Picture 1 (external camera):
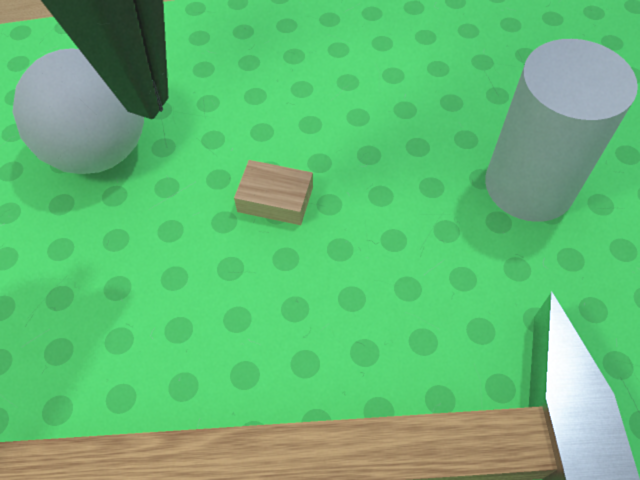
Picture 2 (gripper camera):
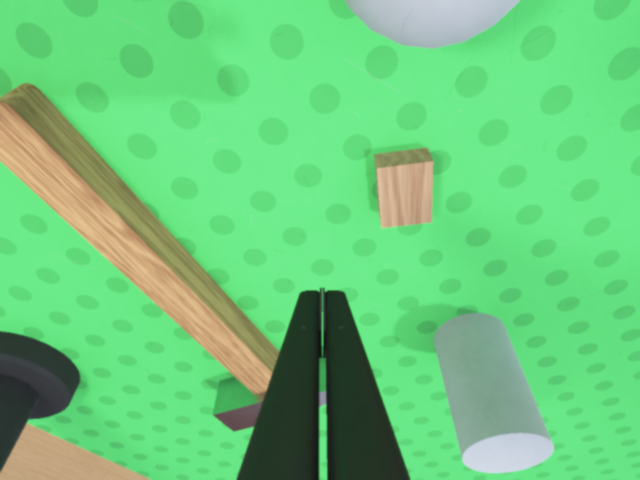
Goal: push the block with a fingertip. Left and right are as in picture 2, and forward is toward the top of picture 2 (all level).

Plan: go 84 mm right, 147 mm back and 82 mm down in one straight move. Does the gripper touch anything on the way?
Yes
